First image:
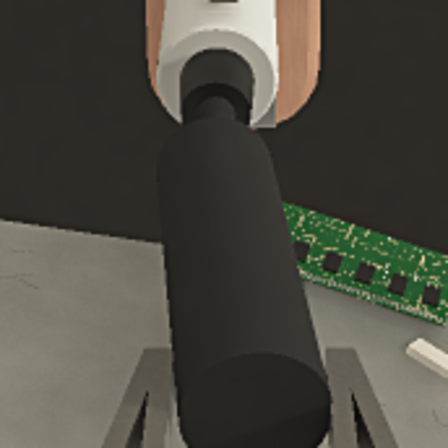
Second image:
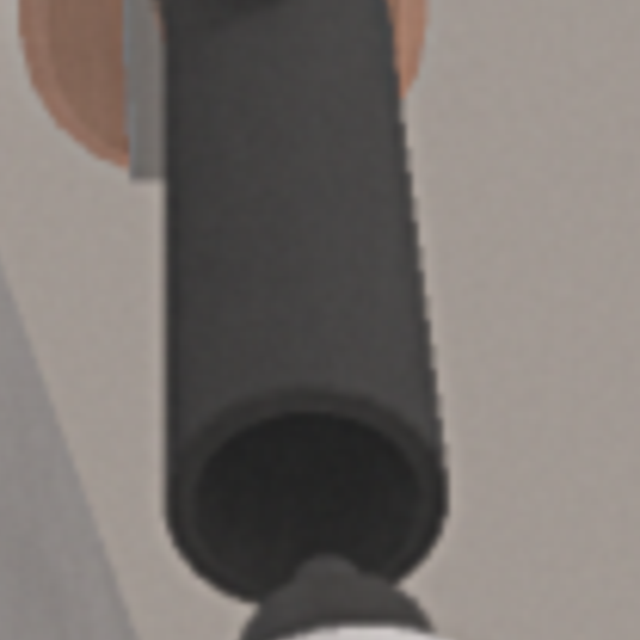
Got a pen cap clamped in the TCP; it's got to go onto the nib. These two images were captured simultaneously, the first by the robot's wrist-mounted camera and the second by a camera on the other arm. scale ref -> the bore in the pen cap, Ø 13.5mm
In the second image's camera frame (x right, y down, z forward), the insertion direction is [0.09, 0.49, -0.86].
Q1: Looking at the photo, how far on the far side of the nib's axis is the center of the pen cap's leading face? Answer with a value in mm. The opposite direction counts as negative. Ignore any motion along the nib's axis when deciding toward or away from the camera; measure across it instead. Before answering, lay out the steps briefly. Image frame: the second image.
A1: The second image: leading end at (307, 504), nib at (326, 583)
The first image: leading end at (213, 168), nib at (214, 137)
Let g be the gap along the axis, d the offset away from the second image's camera, and s the offset to the right in the second image
s ≈ -0.5 mm
In the second image it looks 4.7 mm out along the axis: 0.55 g - 0.84 d = 4.7
In the first image it looks 0.0 mm across the axis (right is positive): -1.0 d + 0.06 s = 0.0
Solving: g = 8.5 mm, d = 0.0 mm
Final answer: 0.0
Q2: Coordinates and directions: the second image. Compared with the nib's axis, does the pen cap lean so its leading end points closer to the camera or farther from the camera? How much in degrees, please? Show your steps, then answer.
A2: Leading end at (307, 504)
50 mm back along its center line: (280, 83)
If it were straight, that would be at (257, 146)
The difference has a component of 61.0 px closer to the camera
At about 12.66 px/mm, that's 61.0 / 12.66 = 4.8 mm
Its rear end leans asin(4.8 / 50) = 6° that way, so its leading end points farther from the camera
Final answer: 6 degrees farther
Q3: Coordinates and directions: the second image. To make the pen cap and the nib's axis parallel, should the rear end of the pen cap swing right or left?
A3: Left
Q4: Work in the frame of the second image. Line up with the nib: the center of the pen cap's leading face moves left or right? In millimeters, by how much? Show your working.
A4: Leading end at (307, 504), nib at (326, 583)
Gap along the axis ≈ 8.5 mm
Pushed straight on, it lands at (318, 583)
Its miss has a component of 8.1 px left
Scale that way ≈ 17.73 px/mm
Offset = 8.1 / 17.73 = 0.5 mm
Final answer: 0.5 mm right
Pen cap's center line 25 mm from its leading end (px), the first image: (229, 258)
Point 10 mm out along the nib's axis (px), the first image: (213, 171)
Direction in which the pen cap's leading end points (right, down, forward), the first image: [-0.07, -0.49, 0.87]
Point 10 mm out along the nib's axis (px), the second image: (312, 491)
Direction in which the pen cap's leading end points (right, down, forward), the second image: [0.06, 0.58, -0.81]
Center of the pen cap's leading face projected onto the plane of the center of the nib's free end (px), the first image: (214, 140)
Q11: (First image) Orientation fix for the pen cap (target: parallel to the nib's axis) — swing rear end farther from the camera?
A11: Yes
